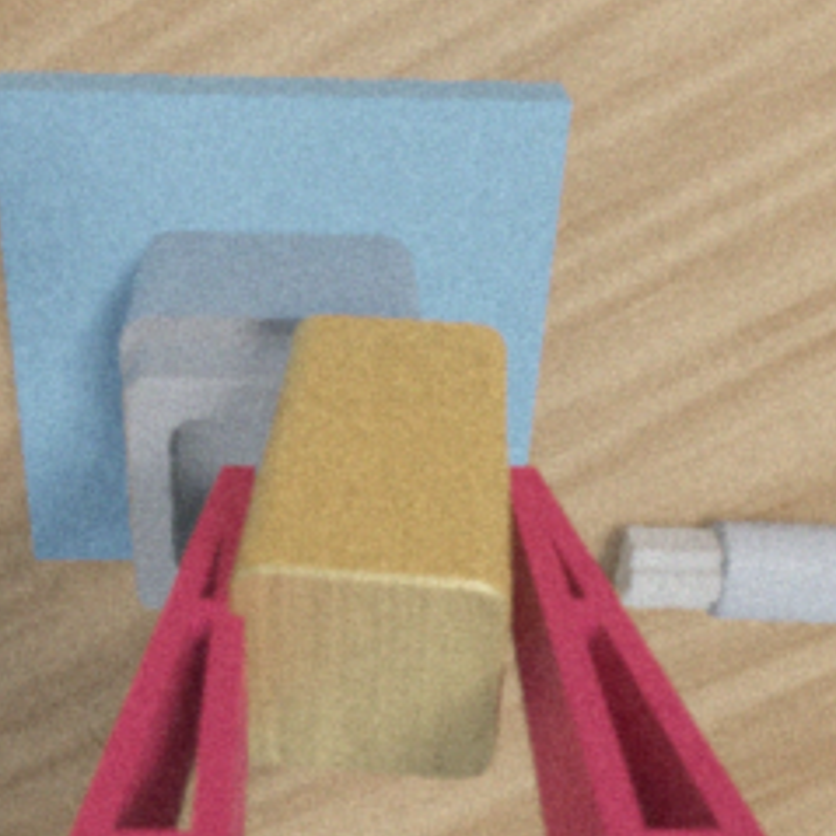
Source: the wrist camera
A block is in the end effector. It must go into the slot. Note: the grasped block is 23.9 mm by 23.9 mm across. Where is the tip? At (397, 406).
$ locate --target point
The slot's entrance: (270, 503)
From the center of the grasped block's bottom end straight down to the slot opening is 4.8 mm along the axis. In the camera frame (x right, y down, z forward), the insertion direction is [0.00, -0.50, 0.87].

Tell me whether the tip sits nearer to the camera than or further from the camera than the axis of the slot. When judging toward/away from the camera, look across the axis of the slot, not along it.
nearer
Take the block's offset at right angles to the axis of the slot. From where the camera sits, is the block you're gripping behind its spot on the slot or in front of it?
In front
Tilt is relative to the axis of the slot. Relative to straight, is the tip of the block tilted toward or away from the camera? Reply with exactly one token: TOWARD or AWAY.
TOWARD
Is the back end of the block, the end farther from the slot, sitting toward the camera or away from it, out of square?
Away from it
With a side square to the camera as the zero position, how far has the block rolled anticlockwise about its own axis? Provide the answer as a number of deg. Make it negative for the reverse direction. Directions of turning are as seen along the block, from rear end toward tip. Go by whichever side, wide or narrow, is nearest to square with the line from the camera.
4
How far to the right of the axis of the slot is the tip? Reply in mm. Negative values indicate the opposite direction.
15.5
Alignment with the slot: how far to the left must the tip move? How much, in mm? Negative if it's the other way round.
15.5
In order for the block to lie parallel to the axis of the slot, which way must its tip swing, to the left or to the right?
left
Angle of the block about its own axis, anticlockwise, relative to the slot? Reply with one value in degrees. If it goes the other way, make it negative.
1
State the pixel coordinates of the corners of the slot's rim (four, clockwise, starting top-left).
(167, 416), (375, 420), (366, 584), (173, 581)
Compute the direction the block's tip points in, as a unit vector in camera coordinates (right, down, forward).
[0.12, -0.53, 0.84]
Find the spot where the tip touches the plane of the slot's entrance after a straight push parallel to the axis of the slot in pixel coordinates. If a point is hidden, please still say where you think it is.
(394, 385)
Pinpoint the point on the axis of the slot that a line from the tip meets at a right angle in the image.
(269, 526)
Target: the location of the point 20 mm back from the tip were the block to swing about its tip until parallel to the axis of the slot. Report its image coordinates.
(408, 507)
